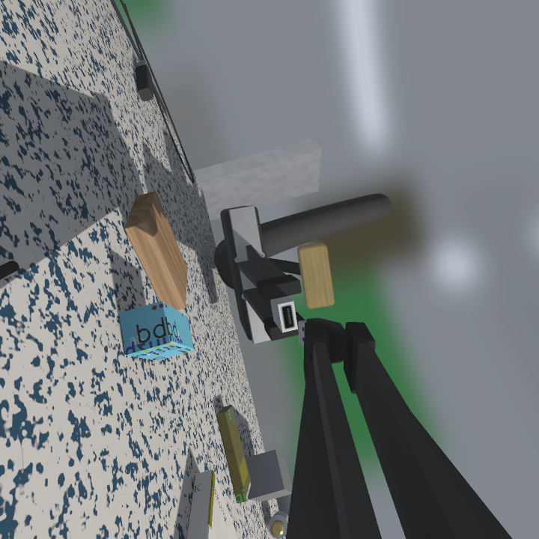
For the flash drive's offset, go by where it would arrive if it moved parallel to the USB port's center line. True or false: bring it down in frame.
False
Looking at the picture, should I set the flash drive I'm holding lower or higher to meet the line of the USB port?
higher
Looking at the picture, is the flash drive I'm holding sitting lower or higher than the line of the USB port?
lower
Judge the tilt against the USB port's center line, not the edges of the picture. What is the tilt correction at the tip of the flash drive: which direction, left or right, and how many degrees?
Right, 10°
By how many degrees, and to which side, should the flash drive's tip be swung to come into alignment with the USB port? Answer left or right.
10 degrees, right
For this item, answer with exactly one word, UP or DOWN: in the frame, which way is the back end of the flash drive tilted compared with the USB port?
UP
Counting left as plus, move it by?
2.6 mm
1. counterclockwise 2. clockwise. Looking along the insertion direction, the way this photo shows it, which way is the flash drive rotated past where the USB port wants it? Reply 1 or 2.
2
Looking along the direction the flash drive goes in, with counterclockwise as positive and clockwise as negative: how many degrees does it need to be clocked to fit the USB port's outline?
10°
